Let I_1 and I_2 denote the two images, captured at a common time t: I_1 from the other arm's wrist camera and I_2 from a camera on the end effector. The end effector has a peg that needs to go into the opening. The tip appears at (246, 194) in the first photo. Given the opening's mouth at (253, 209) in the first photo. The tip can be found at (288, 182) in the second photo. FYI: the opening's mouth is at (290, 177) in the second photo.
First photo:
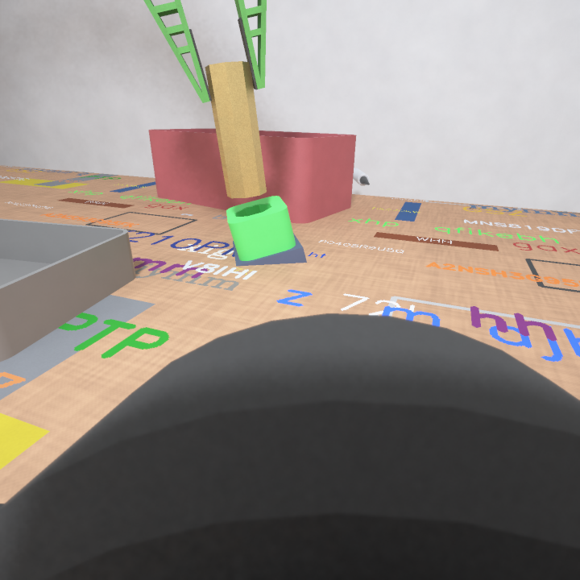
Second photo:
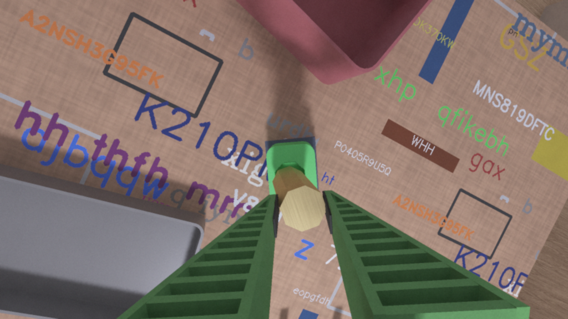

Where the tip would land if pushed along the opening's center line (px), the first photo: (251, 210)
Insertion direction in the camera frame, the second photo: [0.04, -0.14, 0.99]
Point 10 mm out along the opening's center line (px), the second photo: (290, 179)
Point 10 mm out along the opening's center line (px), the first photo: (249, 196)
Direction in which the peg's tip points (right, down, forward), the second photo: [-0.09, -0.12, 0.99]
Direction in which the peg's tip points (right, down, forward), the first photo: [0.10, 0.89, 0.44]
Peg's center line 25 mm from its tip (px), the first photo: (241, 156)
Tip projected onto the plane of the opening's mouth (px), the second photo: (289, 179)
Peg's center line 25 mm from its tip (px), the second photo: (292, 188)
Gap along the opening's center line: 12 mm

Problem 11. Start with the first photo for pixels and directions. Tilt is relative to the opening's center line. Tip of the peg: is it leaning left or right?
Left.

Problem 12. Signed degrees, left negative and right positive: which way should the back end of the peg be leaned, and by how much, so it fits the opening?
-7°
